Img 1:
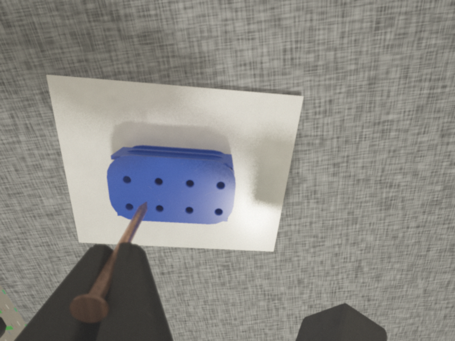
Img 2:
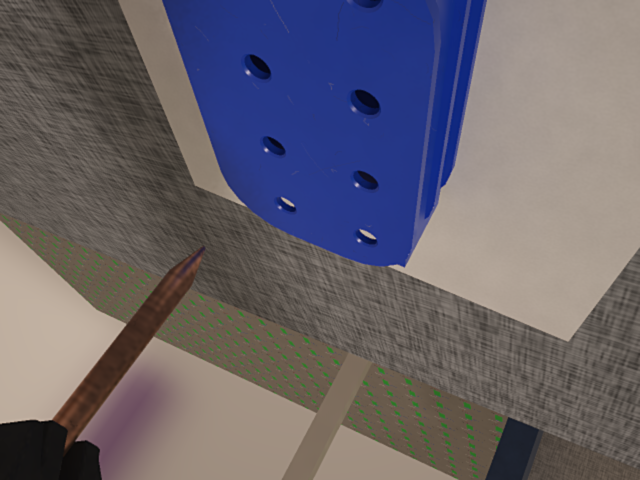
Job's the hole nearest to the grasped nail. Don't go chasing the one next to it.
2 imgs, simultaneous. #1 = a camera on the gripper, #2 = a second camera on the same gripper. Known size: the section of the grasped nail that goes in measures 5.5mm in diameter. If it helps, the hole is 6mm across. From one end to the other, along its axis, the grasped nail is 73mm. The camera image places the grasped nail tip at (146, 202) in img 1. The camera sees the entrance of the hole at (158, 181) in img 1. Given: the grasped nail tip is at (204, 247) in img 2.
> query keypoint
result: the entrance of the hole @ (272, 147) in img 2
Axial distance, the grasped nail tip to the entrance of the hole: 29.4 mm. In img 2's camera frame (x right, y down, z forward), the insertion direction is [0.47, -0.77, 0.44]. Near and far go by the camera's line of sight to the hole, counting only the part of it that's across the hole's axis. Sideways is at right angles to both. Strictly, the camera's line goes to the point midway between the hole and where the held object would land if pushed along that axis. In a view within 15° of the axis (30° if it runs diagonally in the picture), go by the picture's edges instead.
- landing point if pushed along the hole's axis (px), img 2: (275, 148)
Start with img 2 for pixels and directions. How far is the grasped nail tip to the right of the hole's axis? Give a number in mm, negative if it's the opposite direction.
0.7
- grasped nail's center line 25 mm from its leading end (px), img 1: (134, 225)
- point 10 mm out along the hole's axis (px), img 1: (154, 187)
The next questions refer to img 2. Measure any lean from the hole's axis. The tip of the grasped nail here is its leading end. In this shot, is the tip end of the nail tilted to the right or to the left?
It's tilted to the right.
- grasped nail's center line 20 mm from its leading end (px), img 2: (144, 325)
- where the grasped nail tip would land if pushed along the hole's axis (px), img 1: (158, 182)
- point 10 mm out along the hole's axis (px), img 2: (250, 178)
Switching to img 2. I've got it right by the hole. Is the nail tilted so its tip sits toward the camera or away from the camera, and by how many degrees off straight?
Tip away from the camera, 2°
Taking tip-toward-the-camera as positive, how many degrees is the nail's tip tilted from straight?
-2 degrees
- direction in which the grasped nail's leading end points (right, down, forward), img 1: [-0.07, -0.37, 0.93]
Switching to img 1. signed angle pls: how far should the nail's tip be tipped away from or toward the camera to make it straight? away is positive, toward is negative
-2°
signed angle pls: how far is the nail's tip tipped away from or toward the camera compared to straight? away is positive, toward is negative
+2°
